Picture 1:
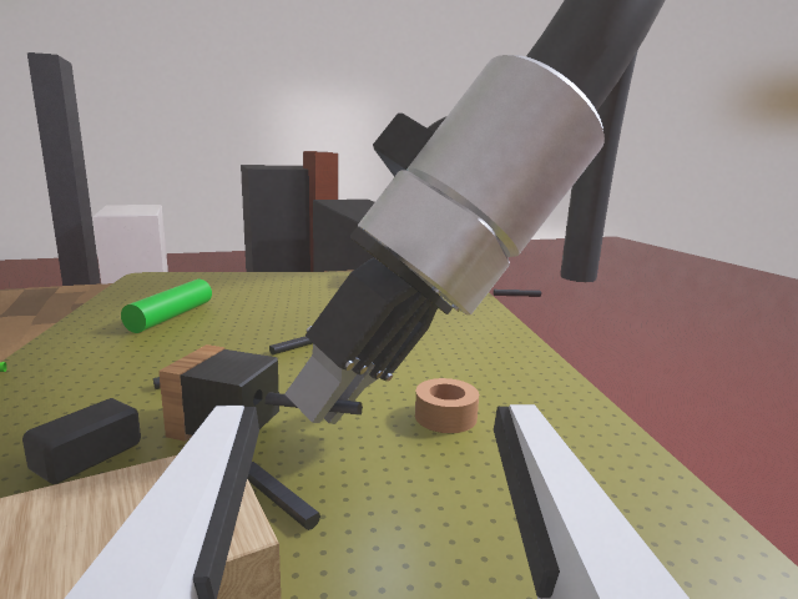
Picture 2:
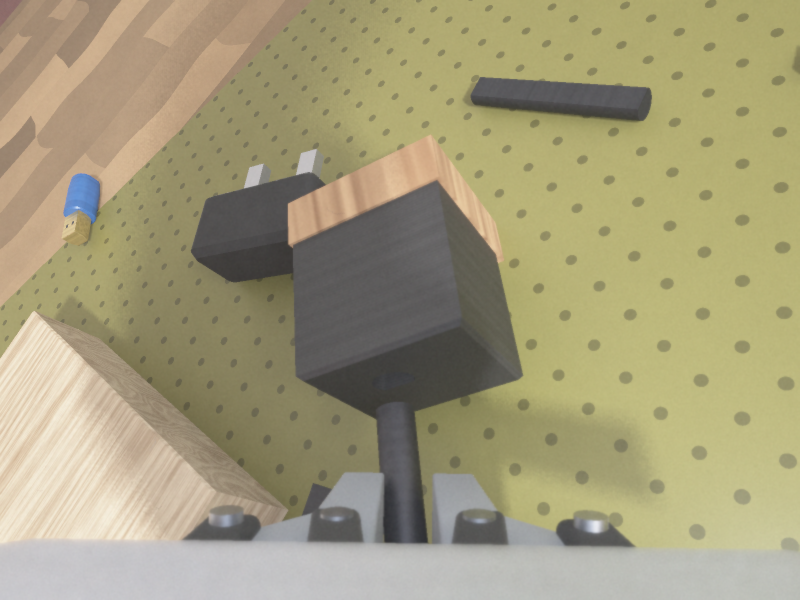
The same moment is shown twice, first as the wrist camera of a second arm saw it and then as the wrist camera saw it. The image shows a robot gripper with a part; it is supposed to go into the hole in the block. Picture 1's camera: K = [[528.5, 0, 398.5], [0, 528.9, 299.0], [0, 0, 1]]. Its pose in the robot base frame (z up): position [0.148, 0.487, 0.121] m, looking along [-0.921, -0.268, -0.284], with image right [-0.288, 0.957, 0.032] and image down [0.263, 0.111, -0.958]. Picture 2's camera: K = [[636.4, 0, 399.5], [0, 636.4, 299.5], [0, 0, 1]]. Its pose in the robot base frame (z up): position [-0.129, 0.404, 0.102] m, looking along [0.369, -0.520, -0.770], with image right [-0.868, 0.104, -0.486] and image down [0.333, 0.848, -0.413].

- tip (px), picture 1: [268, 400]
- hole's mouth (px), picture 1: [258, 398]
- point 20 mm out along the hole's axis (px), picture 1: [292, 404]
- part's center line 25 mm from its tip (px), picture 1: [312, 405]
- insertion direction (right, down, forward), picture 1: [-0.96, -0.11, 0.27]
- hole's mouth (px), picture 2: [393, 381]
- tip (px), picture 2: [395, 410]
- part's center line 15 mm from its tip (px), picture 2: [401, 481]
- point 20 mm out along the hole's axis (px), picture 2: [403, 474]
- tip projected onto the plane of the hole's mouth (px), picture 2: [392, 381]
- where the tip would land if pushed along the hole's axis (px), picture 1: [257, 398]
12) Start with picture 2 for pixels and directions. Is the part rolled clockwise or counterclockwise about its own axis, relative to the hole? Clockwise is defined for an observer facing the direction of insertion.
clockwise
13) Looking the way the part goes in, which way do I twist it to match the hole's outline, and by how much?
Counterclockwise, 29°
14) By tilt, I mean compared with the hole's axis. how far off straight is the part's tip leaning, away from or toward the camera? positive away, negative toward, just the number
+4°
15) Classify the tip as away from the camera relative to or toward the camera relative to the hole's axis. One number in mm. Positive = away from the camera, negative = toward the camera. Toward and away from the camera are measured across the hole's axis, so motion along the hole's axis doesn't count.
0
